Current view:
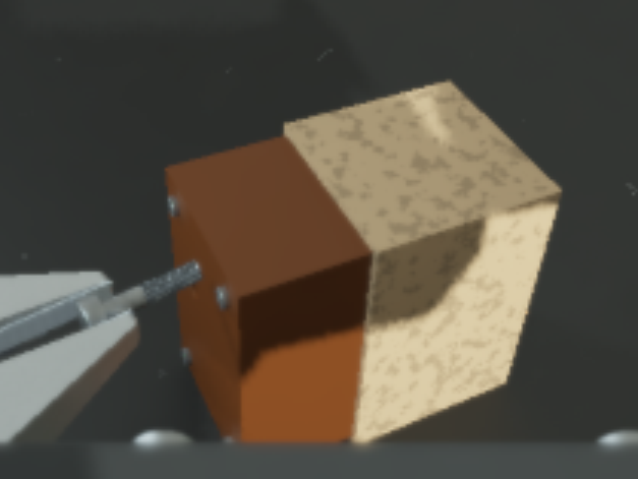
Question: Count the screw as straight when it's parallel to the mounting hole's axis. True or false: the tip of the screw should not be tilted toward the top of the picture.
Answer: True

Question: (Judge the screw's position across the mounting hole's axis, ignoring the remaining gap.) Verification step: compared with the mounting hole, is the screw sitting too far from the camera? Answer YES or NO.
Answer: NO

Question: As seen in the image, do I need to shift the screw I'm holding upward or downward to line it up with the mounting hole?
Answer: downward

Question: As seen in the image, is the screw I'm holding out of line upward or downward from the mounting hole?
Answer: upward

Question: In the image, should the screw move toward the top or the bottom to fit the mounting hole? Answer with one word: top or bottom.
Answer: bottom
